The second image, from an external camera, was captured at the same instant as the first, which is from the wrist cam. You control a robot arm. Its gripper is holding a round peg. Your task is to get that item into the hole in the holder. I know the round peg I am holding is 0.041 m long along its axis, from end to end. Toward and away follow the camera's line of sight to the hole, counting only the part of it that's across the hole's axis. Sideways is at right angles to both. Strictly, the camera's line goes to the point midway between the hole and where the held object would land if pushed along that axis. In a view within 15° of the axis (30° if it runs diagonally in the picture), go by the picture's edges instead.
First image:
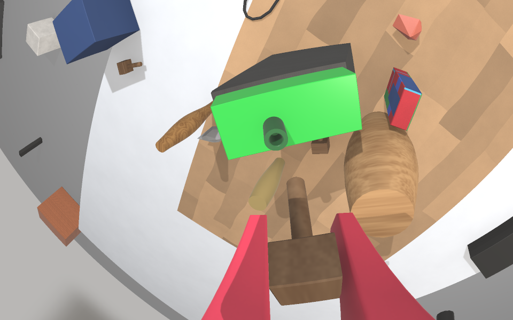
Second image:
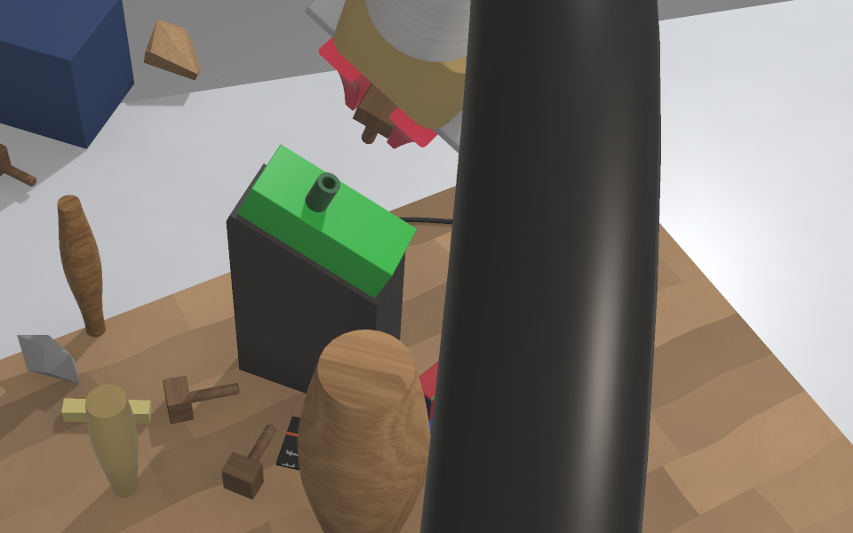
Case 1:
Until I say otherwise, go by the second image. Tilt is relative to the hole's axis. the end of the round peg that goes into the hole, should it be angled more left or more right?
left
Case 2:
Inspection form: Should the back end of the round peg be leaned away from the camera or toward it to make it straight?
The back end should be leaned 15° away from the camera.
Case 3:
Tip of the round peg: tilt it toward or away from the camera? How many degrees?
Toward, 15°
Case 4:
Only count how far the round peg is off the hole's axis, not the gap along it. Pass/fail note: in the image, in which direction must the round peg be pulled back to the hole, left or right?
Left
